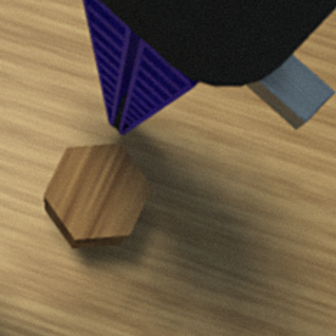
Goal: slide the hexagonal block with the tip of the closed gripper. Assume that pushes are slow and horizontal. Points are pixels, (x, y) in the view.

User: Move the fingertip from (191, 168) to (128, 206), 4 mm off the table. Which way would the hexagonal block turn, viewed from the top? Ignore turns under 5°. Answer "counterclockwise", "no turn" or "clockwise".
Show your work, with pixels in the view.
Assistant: In the view, it goes mostly left.
The center of mass is at (94, 199). Projected to the push's height, it's at (92, 204).
The push's line passes below the center of mass.
Pushing left, below the center of mass, turns it clockwise.
Answer: clockwise
